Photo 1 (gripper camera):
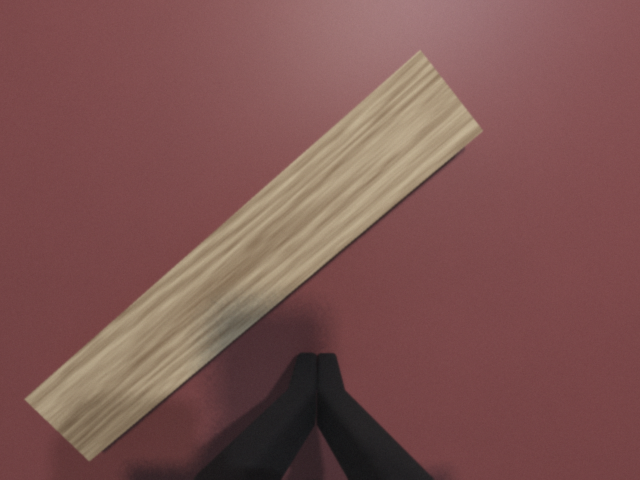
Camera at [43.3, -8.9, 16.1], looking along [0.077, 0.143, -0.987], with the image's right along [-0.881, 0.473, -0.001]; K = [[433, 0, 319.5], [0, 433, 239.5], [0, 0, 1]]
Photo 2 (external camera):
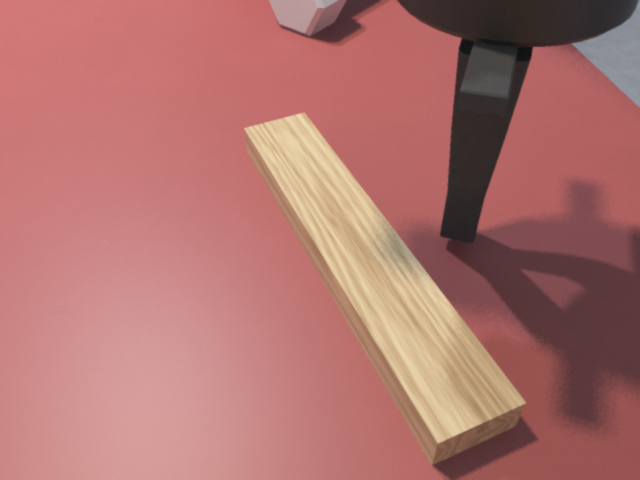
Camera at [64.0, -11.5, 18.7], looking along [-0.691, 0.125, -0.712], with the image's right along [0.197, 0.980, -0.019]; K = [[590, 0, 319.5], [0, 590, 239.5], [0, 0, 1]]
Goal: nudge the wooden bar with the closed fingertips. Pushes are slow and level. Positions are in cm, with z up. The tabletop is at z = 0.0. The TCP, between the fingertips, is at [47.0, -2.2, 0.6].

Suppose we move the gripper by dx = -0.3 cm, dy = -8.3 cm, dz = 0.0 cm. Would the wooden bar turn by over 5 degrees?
Yes.

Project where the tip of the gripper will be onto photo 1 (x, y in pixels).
[213, 173]

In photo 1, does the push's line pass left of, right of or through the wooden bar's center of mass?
Right of it
